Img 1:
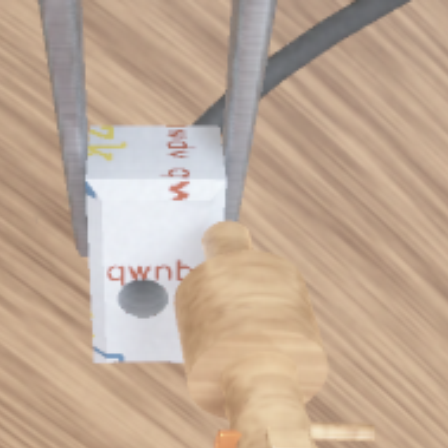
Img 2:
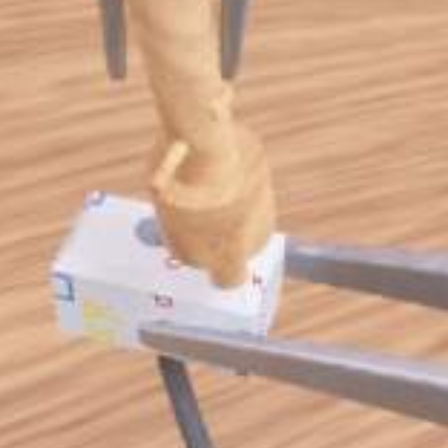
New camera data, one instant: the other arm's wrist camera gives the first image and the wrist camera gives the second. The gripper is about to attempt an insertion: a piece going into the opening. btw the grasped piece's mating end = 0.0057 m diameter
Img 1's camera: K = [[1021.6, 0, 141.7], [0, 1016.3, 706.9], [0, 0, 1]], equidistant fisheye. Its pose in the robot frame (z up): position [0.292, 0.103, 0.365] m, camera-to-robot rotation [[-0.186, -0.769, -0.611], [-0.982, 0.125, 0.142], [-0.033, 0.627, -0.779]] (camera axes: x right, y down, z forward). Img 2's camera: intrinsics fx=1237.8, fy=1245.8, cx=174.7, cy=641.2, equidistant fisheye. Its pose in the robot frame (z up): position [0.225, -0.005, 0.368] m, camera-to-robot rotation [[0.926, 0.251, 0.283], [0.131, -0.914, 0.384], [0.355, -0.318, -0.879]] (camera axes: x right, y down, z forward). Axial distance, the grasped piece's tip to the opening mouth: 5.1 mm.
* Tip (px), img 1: [225, 237]
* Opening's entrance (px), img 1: [143, 298]
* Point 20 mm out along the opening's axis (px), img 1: [143, 403]
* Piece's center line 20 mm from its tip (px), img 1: [254, 361]
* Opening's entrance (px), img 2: [157, 231]
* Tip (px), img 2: [228, 274]
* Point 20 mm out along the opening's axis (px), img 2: [153, 127]
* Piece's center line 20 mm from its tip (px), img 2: [207, 175]
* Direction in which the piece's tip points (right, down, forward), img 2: [0.17, 0.36, 0.92]
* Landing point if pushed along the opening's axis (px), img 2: [227, 299]
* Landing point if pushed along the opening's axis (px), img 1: [222, 214]

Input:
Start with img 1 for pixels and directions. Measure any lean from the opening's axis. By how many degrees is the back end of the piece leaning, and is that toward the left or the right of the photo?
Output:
5.7°, toward the right.

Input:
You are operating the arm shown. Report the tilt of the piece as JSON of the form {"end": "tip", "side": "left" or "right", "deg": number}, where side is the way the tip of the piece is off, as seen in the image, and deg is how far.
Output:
{"end": "tip", "side": "left", "deg": 5.7}

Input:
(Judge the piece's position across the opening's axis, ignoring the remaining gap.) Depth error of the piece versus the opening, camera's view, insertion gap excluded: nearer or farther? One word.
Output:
nearer

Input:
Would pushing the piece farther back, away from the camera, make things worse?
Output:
No

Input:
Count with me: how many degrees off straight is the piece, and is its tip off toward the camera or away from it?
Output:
7.6 degrees, toward the camera.
